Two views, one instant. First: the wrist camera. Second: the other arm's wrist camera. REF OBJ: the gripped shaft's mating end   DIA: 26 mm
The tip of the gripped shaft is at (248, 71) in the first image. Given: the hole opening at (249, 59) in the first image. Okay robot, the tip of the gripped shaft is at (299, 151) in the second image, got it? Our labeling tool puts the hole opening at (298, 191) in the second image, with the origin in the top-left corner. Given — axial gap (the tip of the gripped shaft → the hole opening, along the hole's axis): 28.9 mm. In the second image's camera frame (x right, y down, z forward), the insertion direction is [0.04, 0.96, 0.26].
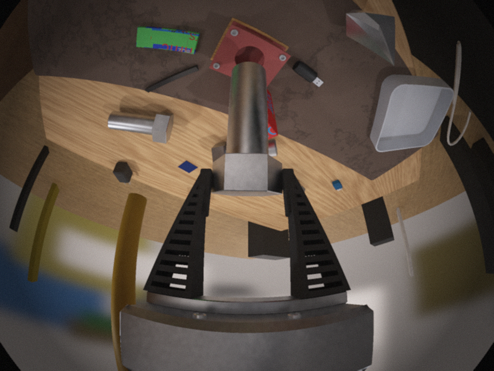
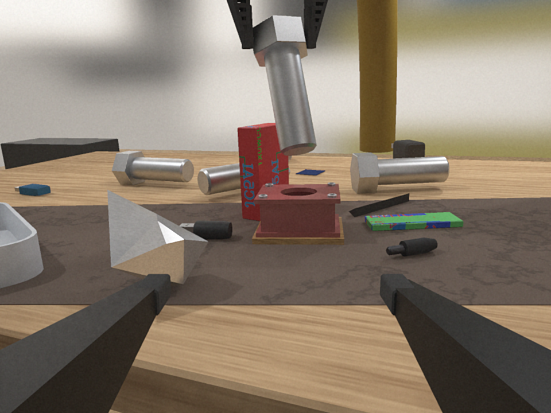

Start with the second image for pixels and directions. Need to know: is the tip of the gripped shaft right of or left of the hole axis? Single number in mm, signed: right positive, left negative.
+0.8
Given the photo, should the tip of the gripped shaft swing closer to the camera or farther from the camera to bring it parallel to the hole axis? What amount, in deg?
Farther, 22°
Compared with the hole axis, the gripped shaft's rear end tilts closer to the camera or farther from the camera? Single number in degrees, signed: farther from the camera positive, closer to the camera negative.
+22
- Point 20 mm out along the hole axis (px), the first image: (249, 67)
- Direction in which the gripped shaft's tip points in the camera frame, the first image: [0.02, -0.99, 0.13]
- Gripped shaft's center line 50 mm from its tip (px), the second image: (286, 84)
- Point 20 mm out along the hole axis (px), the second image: (298, 164)
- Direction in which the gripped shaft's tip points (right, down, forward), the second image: [0.17, 0.98, -0.12]
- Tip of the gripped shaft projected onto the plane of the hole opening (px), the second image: (299, 191)
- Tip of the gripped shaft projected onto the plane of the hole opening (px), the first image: (248, 59)
